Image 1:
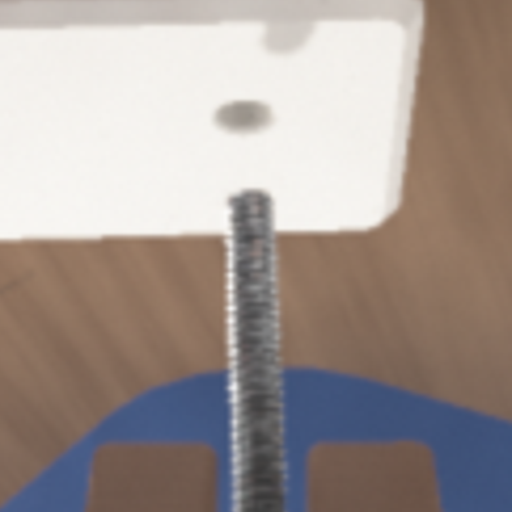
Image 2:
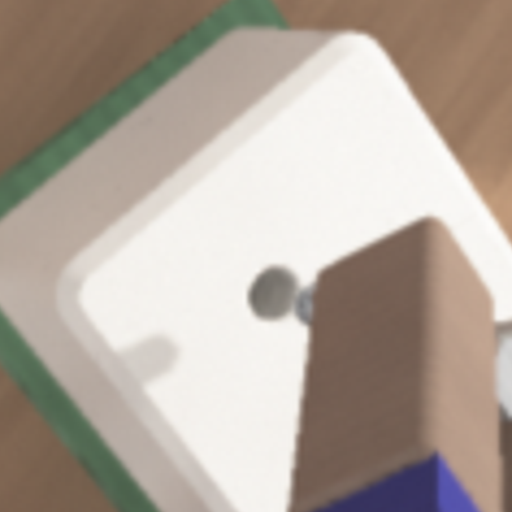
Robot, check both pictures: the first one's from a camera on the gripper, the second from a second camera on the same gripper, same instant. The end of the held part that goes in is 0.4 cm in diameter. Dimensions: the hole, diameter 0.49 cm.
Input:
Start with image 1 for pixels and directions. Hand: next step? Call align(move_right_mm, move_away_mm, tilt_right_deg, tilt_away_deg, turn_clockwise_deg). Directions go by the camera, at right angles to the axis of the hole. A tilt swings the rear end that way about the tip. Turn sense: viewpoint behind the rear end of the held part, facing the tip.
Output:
align(-0.2, -0.2, 0, 0, 0)
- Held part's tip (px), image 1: (250, 198)
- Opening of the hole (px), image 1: (244, 118)
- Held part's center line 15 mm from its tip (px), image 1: (255, 365)
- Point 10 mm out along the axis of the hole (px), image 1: (248, 223)
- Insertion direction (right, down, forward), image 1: [-0.02, -0.89, 0.46]
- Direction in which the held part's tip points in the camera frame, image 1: [-0.02, -0.89, 0.46]
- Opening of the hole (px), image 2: (274, 295)
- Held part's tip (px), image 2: (312, 304)
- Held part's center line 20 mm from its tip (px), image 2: (430, 342)
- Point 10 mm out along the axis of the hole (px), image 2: (325, 312)
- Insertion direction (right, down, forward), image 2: [-0.49, -0.06, 0.87]
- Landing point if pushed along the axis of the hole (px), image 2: (274, 292)
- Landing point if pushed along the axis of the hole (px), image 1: (247, 119)
